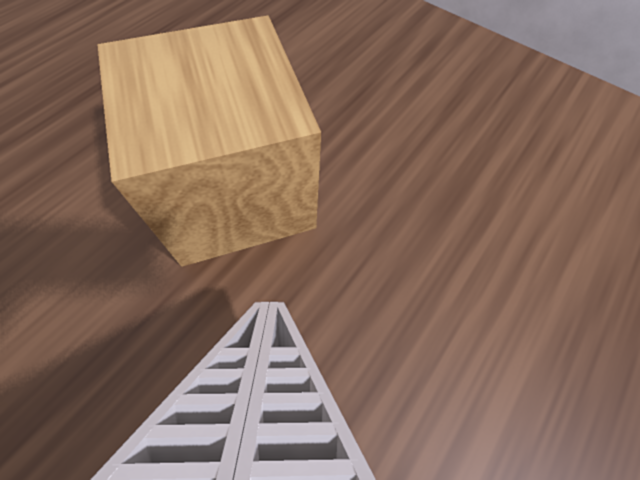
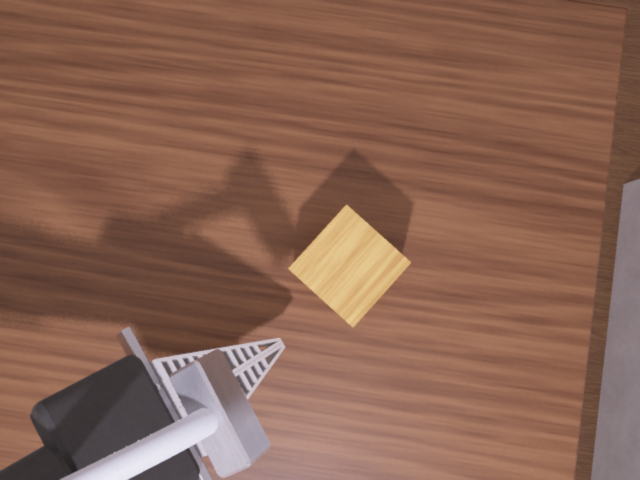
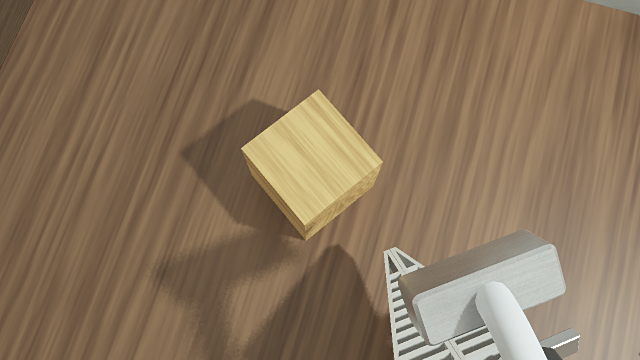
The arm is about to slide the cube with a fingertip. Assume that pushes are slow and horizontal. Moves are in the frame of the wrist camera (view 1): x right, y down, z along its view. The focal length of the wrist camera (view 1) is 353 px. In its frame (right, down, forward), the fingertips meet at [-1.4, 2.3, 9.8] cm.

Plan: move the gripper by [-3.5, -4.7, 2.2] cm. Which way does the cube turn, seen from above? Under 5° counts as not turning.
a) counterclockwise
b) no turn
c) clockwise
c
